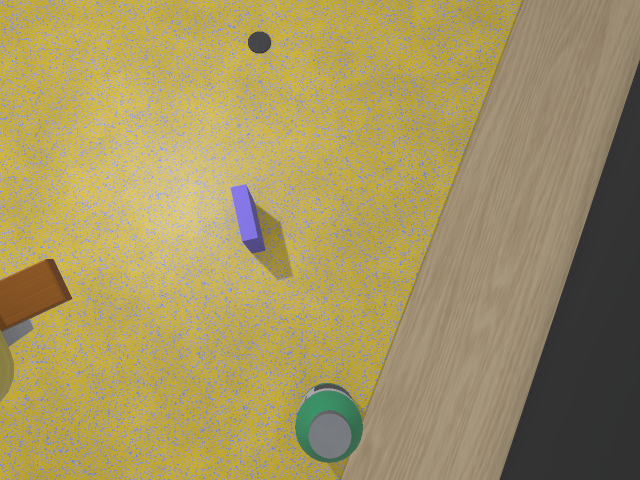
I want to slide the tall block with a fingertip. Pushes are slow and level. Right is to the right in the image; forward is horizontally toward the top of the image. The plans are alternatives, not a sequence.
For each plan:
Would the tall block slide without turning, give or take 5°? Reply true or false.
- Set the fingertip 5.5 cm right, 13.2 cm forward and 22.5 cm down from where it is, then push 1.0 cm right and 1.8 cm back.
true
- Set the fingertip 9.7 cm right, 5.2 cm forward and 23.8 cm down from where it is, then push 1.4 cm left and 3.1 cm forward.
true
